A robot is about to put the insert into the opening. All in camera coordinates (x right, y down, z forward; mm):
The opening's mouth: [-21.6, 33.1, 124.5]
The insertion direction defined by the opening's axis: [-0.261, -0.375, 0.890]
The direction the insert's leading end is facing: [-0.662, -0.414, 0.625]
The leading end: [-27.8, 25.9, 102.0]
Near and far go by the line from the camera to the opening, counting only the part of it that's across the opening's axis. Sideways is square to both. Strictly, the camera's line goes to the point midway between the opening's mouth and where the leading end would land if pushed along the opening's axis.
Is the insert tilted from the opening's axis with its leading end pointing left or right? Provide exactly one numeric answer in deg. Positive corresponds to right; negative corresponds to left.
-26
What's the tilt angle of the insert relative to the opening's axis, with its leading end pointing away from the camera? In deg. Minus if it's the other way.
-9
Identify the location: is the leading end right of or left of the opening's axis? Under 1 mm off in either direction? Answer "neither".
left
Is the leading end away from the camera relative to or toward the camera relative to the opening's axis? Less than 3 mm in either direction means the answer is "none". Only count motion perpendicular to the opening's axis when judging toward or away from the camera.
toward
